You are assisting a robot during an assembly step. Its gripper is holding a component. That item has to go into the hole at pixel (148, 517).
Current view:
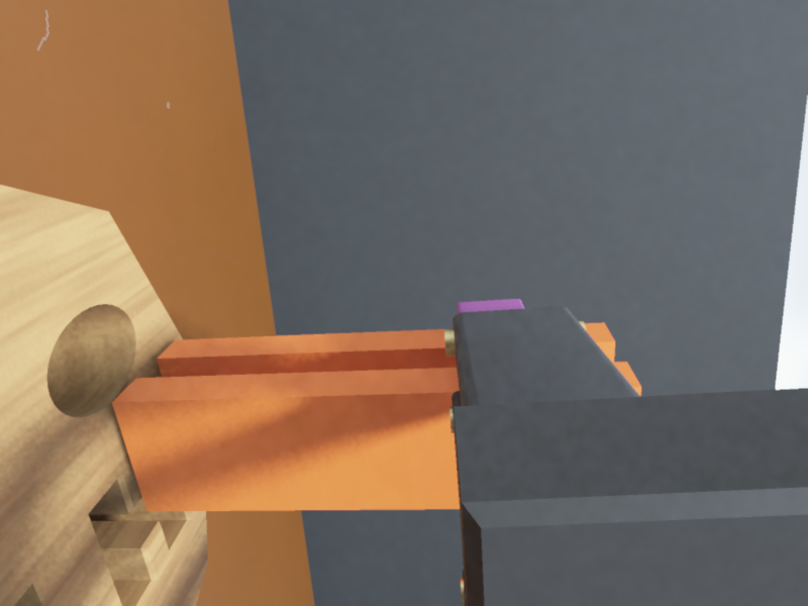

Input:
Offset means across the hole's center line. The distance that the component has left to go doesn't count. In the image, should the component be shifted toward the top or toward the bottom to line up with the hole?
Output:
Toward the bottom

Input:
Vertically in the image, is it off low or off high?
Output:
High
